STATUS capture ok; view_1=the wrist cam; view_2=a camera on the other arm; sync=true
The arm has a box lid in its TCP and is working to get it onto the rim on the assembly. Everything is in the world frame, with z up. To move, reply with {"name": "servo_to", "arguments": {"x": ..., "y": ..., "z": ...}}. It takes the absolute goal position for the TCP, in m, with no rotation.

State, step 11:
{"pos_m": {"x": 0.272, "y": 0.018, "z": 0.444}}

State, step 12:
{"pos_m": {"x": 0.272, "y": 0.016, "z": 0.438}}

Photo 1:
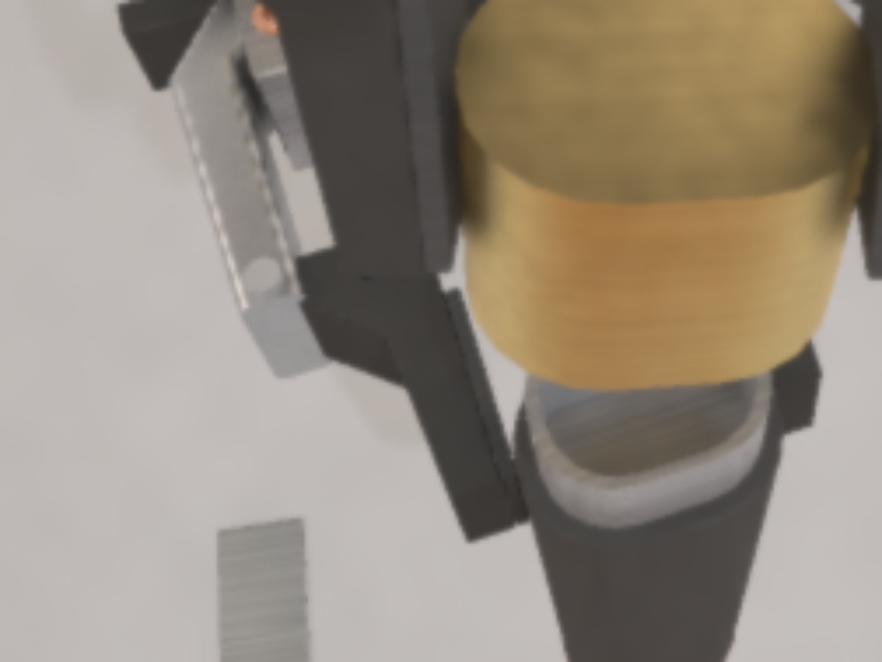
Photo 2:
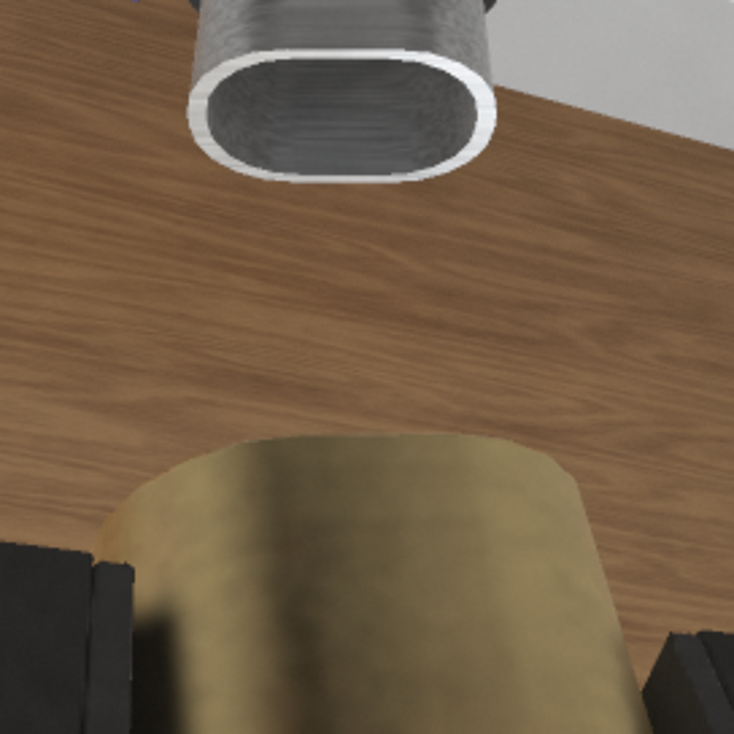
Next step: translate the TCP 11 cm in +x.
{"name": "servo_to", "arguments": {"x": 0.382, "y": 0.016, "z": 0.438}}
